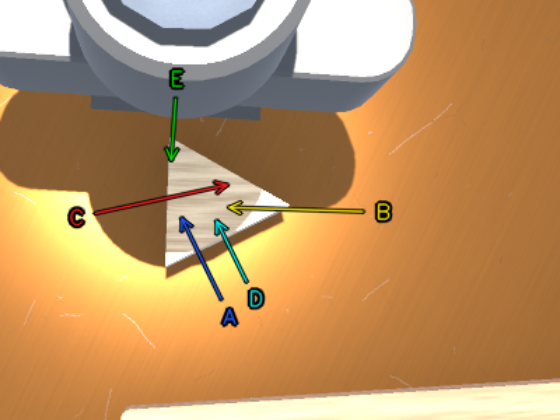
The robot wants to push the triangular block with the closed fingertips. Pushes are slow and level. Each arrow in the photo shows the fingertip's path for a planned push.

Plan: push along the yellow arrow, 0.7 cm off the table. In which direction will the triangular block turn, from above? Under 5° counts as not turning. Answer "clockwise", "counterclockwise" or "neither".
neither
